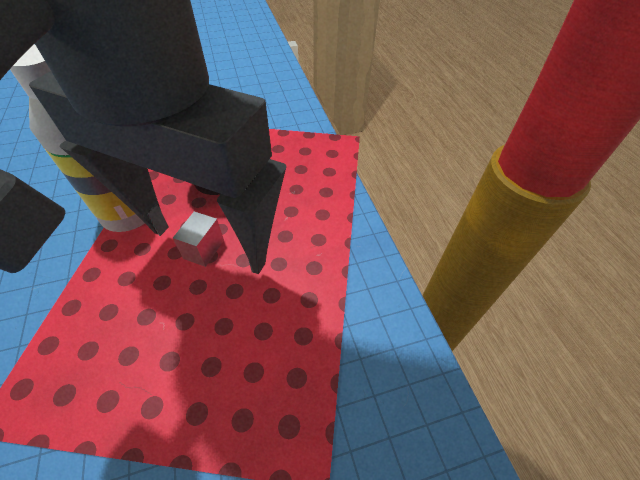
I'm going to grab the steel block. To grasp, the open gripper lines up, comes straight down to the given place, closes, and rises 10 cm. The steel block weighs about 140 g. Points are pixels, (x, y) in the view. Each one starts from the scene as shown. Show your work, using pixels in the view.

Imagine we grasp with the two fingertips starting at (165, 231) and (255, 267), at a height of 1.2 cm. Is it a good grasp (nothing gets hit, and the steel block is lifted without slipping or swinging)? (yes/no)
Way in: clear.
The fingers overlap it by 1.6 cm from their tips.
Width at the pads: 2.0 cm
Once gripped, the pads press on it head-on.
Weight: about 140 g
Center of mass: (199, 239), 0.4 cm horizontally from the middle of where it's gripped
The pads can hold that.
Answer: yes

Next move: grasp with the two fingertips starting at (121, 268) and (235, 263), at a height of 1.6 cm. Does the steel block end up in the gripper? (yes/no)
Way in: clear.
Between the pads: nothing. They close 0.3 cm to the side of it.
Answer: no
